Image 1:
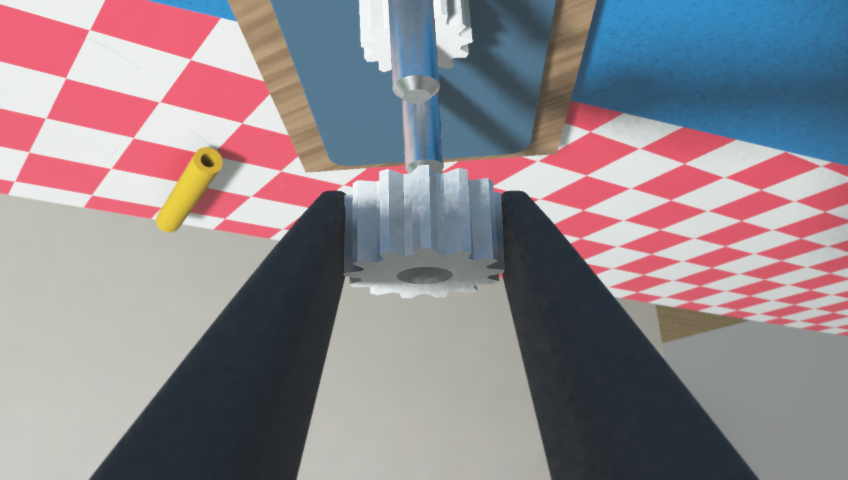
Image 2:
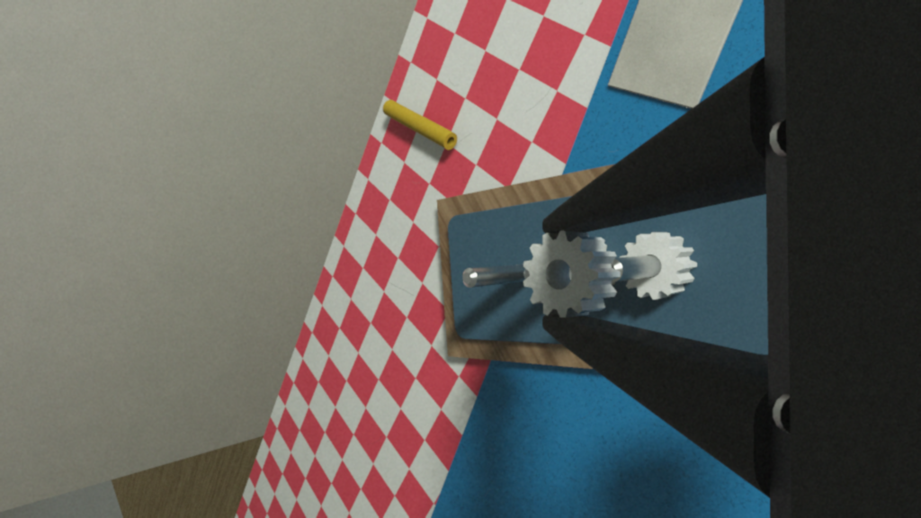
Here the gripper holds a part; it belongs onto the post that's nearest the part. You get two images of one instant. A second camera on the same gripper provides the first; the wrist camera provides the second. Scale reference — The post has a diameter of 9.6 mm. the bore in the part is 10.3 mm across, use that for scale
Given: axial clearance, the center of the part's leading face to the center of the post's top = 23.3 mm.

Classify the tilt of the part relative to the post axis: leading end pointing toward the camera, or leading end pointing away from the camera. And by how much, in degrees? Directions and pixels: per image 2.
away, 0.5°
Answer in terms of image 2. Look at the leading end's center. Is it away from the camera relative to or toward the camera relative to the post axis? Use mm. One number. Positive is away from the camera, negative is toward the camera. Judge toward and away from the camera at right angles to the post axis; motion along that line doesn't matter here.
-1.8
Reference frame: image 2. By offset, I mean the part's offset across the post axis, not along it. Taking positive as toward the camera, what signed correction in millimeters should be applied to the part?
-1.8 mm
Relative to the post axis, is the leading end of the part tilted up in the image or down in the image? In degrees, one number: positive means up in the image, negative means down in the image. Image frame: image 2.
-1.9
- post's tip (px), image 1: [416, 96]
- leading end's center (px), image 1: [422, 199]
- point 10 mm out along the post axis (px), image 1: [419, 140]
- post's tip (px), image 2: [608, 270]
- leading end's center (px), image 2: [581, 273]
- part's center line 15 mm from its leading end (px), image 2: [558, 274]
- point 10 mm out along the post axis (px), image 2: [595, 271]
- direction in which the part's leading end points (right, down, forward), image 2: [0.68, 0.00, 0.73]
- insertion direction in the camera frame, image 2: [0.69, -0.04, 0.73]
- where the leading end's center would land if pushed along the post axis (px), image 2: [613, 270]
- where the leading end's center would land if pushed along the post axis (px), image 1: [415, 91]
